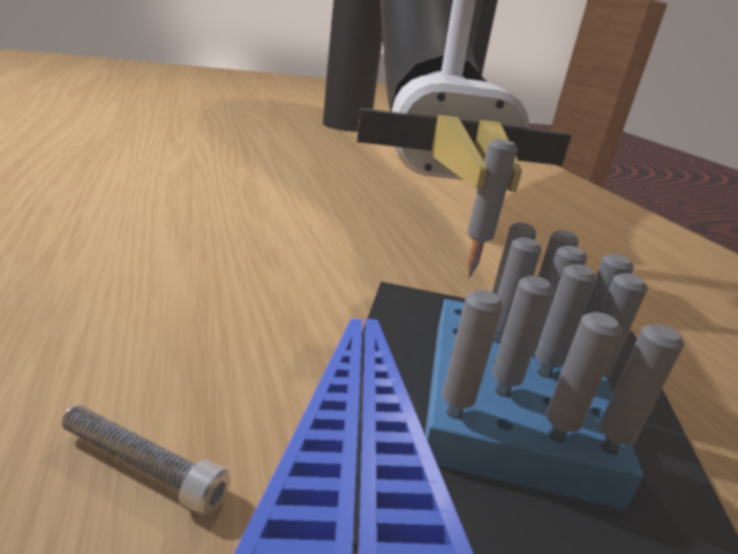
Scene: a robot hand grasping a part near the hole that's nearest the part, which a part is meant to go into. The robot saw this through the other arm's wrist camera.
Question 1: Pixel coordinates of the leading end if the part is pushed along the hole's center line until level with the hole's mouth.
(460, 314)
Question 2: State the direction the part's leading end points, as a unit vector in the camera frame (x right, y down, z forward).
[-0.13, 0.88, 0.46]
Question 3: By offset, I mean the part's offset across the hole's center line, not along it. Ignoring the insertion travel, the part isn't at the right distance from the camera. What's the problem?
It's too close to the camera.
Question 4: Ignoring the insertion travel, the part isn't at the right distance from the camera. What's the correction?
Move it farther from the camera.
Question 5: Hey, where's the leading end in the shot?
(469, 277)
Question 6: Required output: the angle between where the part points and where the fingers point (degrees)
88.9°
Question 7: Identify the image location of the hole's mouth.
(460, 312)
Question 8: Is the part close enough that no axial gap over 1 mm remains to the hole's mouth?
no
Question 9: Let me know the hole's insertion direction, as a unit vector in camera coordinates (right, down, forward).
[-0.12, 0.88, 0.47]
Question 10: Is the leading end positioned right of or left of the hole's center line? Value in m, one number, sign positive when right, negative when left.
0.001
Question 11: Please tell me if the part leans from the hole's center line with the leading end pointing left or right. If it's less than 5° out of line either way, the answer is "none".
none
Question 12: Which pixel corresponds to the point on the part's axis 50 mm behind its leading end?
(494, 180)
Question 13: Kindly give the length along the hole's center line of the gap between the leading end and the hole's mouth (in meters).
0.022 m
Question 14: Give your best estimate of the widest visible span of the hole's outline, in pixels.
13 px
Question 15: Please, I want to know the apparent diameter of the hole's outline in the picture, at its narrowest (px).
6 px
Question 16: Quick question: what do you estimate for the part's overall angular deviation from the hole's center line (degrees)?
0.7°
